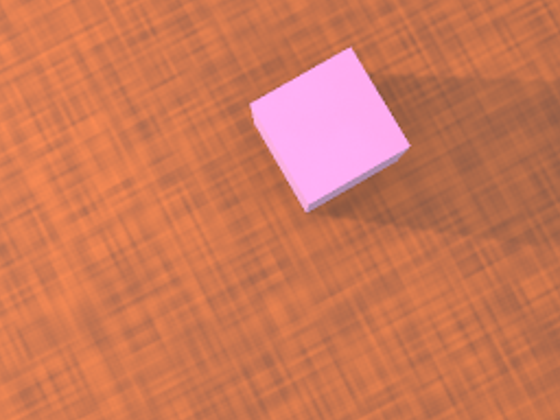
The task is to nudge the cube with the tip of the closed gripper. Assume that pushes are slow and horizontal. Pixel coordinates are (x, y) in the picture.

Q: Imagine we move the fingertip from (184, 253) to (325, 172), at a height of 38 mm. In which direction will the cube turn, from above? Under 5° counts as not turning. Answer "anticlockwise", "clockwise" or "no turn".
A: anticlockwise
